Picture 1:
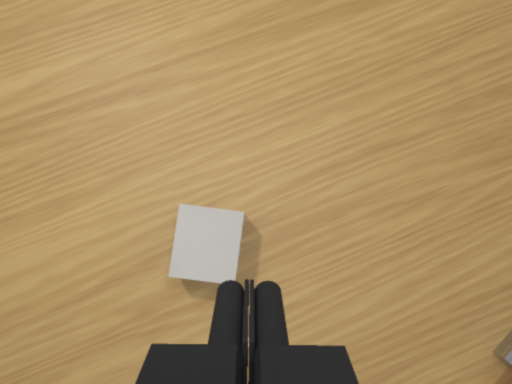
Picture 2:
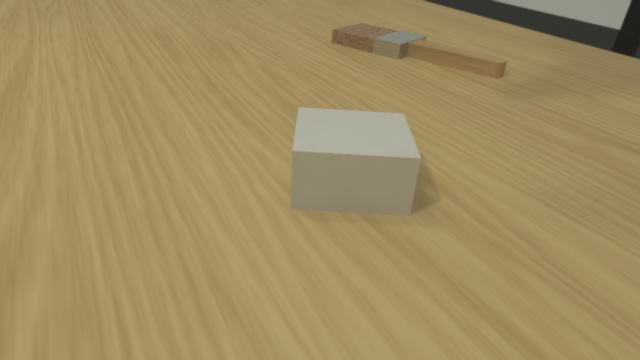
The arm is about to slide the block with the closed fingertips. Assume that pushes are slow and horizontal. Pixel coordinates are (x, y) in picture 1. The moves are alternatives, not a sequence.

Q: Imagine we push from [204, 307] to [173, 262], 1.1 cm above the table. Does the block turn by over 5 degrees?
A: Yes

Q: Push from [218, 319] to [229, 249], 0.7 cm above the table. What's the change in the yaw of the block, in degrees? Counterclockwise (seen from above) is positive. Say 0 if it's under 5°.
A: 30

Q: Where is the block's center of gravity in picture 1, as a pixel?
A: [208, 243]

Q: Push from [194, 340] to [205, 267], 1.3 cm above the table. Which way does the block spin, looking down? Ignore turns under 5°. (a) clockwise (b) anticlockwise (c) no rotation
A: c

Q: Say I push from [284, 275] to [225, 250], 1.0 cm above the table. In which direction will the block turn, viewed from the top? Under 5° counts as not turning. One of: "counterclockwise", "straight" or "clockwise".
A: straight
